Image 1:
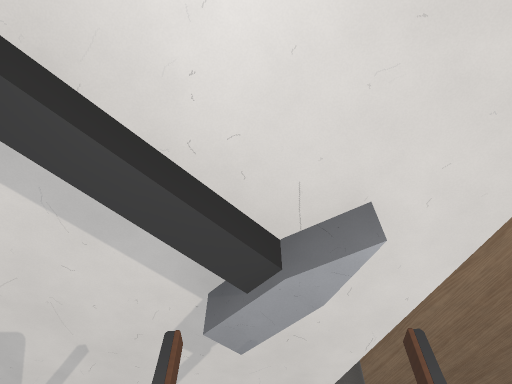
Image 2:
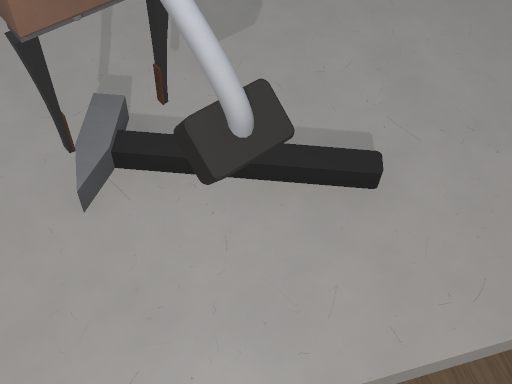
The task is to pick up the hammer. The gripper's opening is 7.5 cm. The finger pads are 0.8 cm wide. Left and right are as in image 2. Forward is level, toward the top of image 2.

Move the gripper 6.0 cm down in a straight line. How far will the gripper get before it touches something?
About 4.8 cm
